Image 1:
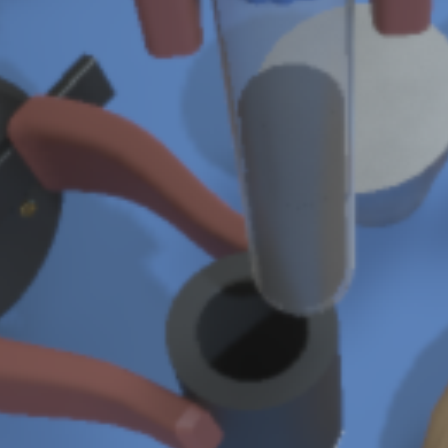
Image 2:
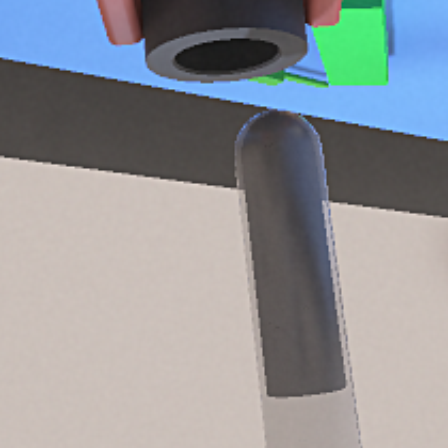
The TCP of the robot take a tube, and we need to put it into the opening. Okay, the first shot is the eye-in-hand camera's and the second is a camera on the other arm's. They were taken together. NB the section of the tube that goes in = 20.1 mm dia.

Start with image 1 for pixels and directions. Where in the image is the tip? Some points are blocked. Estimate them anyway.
(304, 287)
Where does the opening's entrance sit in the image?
(251, 328)
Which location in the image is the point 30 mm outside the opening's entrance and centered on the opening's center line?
(238, 259)
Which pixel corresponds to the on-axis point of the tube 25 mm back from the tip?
(299, 223)
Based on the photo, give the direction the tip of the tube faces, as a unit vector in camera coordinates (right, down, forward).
[0.06, 0.52, 0.85]
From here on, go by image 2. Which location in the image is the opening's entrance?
(227, 58)
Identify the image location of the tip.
(272, 111)
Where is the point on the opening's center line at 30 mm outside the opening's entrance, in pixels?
(240, 190)
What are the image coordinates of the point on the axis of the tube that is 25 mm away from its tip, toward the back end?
(286, 219)
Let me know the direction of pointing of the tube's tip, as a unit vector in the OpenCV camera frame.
[-0.11, -0.97, 0.22]
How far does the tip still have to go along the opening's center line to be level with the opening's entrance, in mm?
11 mm
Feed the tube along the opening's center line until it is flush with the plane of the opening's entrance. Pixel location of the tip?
(267, 65)
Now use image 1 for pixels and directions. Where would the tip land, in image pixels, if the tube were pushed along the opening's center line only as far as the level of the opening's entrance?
(307, 312)
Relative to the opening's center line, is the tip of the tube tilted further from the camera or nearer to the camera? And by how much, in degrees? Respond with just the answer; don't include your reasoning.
0°
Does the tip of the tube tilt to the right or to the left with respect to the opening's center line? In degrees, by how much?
1° left
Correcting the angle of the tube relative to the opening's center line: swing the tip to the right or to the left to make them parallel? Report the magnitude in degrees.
1° right
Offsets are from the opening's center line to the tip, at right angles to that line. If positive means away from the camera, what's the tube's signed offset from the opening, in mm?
+2 mm
